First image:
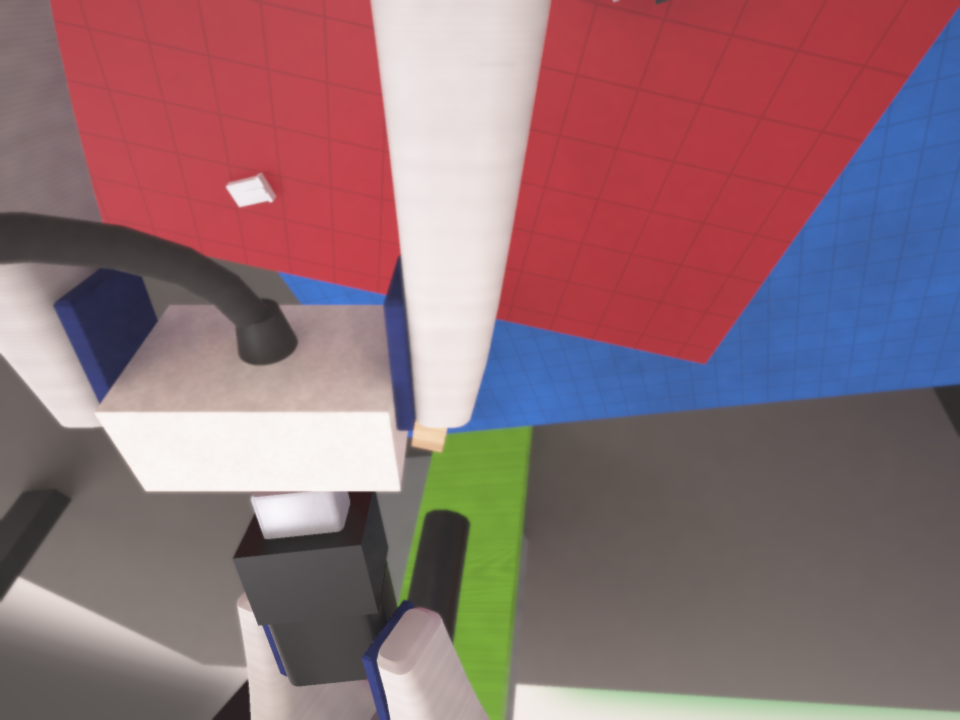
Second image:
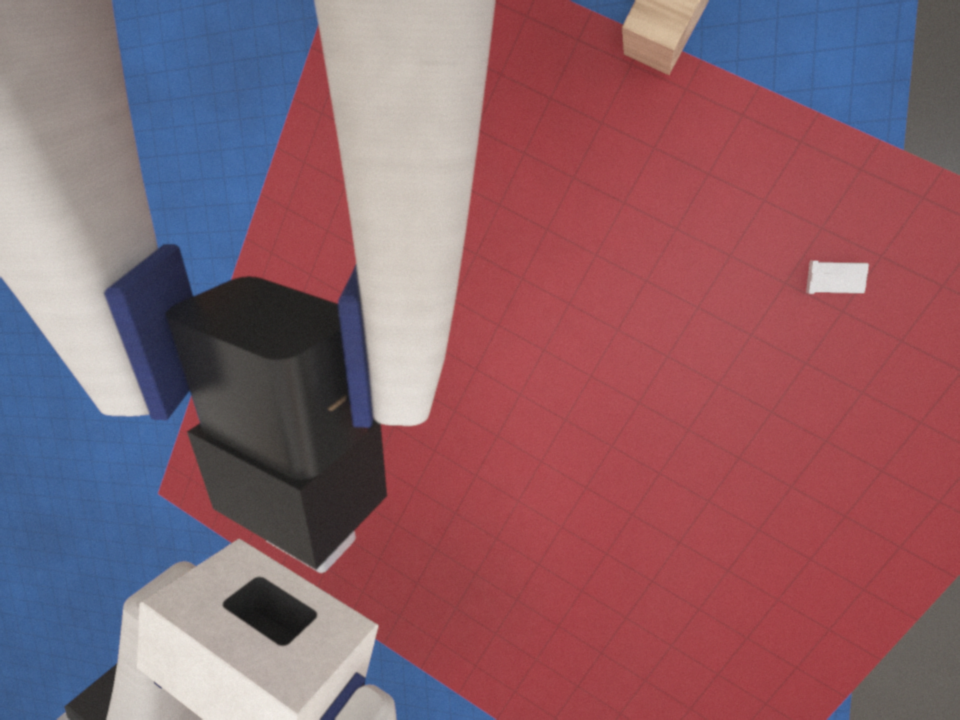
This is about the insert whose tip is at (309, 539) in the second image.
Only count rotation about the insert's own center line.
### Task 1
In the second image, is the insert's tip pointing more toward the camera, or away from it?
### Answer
Away

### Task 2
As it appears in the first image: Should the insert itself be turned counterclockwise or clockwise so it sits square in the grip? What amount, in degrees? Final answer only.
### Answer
28.7 degrees clockwise
